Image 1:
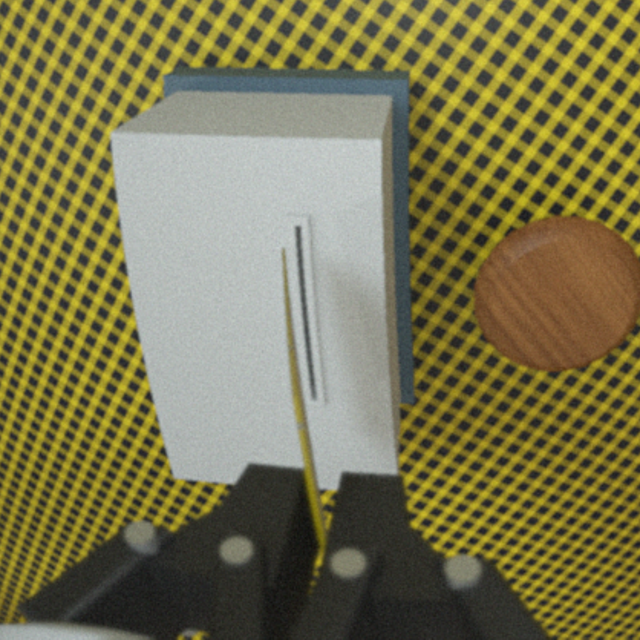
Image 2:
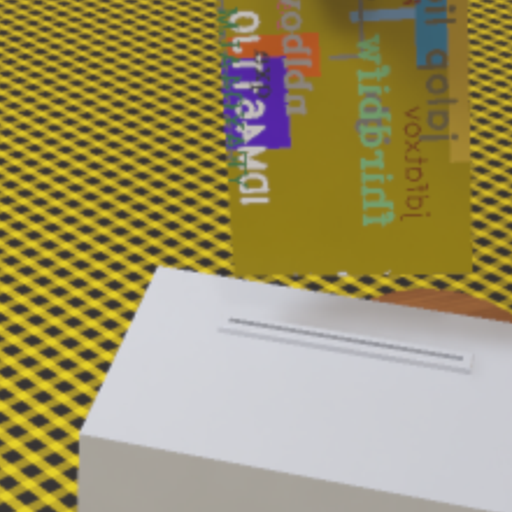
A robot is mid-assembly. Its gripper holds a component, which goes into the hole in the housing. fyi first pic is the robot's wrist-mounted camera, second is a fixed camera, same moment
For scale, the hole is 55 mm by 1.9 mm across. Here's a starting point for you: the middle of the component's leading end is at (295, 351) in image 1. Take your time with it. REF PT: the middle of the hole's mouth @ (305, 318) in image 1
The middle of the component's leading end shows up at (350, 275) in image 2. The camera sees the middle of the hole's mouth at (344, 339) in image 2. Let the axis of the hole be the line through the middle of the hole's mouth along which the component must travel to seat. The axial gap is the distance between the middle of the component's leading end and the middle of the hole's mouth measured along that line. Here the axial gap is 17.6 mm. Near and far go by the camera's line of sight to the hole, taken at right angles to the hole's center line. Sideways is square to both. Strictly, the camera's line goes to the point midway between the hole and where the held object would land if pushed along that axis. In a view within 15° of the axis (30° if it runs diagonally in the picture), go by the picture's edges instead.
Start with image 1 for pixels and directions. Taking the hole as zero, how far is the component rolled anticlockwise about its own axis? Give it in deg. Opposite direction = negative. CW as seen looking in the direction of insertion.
2
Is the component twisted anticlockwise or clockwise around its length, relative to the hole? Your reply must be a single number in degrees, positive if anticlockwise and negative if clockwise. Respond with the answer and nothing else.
2
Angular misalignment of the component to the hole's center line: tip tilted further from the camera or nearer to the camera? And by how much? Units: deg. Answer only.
further, 13 deg
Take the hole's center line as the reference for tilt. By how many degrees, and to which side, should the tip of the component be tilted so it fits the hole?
8° to the right
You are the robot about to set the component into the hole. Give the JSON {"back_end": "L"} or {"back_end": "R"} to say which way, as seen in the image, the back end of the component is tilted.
{"back_end": "R"}
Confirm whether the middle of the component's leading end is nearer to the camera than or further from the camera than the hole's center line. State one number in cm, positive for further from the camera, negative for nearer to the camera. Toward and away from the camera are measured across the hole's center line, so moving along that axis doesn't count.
-0.03
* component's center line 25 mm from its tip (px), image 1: (300, 392)
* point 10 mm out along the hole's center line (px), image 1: (300, 337)
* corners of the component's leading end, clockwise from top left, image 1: (282, 253), (285, 252), (311, 439), (307, 440)
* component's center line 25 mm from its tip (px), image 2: (346, 169)
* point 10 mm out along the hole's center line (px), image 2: (348, 303)
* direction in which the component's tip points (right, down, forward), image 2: [0.10, 0.95, 0.31]
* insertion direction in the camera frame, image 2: [0.00, 0.84, 0.54]
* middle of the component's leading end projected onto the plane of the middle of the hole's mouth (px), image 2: (342, 338)
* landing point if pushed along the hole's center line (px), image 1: (305, 317)
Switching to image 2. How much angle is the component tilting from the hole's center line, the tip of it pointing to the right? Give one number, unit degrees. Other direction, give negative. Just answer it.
9
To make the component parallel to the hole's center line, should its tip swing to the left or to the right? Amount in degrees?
left, 9 deg
